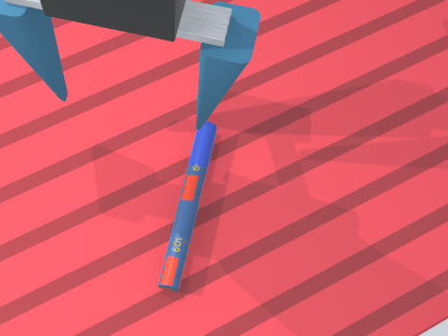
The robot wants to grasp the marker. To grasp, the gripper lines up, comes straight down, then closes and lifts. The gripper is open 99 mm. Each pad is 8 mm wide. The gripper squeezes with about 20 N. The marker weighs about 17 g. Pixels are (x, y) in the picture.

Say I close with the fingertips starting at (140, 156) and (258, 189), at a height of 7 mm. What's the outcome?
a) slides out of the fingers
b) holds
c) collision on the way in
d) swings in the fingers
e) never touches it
b
